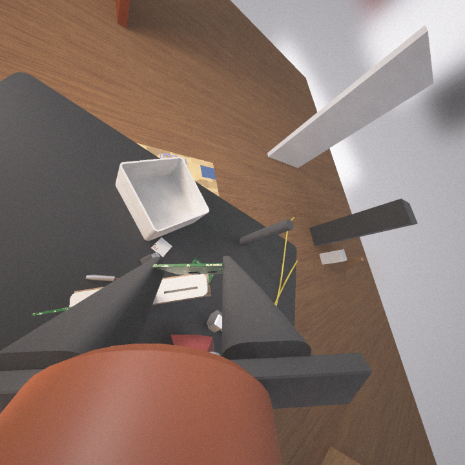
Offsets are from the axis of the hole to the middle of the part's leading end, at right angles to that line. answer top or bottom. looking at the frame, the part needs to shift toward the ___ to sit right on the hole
bottom
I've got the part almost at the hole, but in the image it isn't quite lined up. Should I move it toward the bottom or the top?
bottom
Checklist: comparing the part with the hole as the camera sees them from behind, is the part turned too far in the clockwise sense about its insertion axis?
Yes
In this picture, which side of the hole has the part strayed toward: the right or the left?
It has strayed toward the right.
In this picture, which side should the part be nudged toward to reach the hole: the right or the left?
It should be nudged toward the left.
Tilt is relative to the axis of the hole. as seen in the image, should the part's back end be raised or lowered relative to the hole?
it should be lowered.
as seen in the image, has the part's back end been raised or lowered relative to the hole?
it's been raised.
